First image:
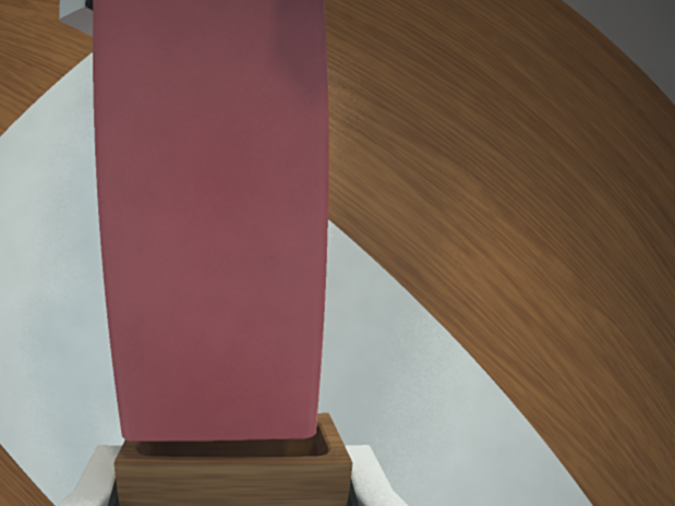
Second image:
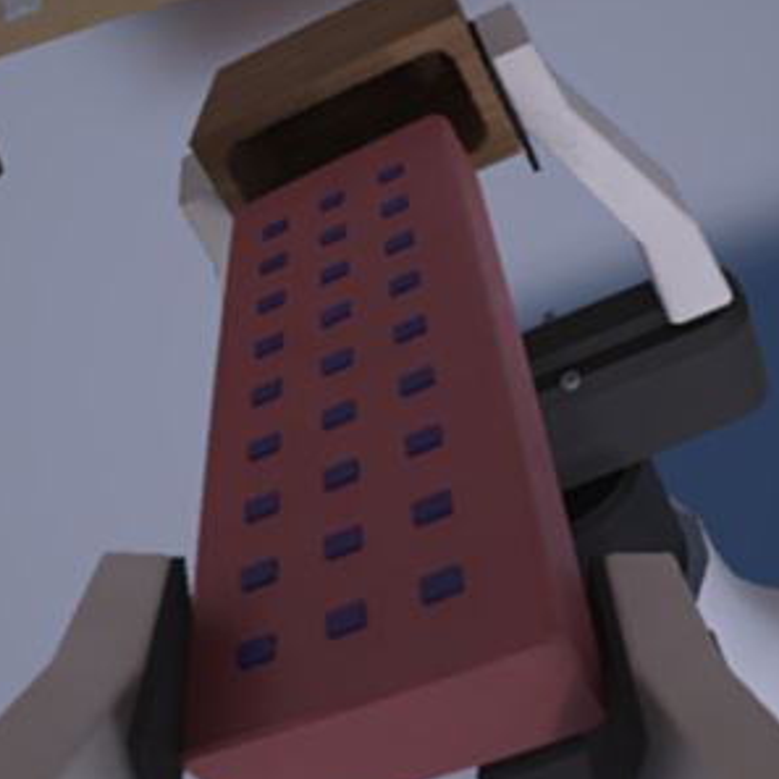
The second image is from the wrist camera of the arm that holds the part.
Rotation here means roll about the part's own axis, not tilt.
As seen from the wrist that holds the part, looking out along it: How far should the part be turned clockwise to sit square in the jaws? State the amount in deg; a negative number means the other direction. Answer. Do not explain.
+27
